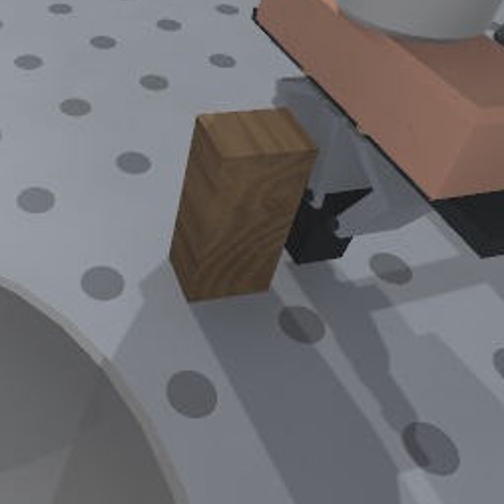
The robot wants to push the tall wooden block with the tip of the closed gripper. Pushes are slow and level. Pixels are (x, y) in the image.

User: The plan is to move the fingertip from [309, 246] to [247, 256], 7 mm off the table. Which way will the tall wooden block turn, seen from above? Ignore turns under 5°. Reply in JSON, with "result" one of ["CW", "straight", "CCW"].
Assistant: {"result": "straight"}
